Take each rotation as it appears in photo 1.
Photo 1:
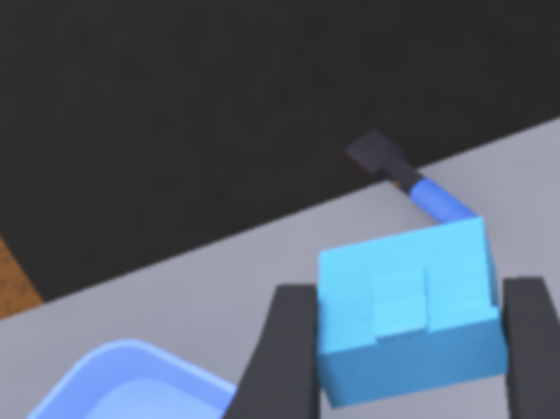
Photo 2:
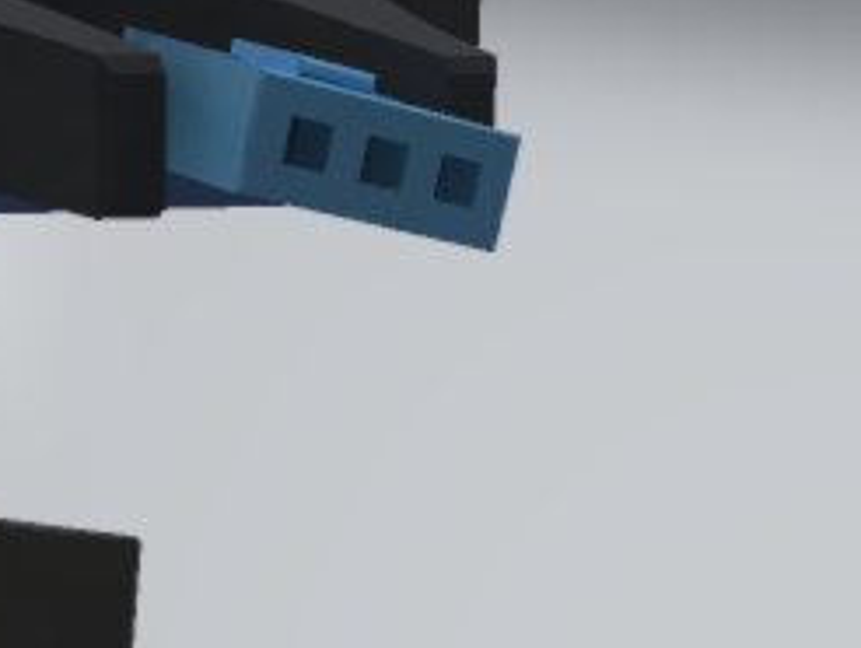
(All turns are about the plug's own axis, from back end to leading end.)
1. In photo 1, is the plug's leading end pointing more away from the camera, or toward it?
away
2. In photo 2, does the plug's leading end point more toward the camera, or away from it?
toward
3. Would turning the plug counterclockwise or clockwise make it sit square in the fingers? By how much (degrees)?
clockwise, 13°
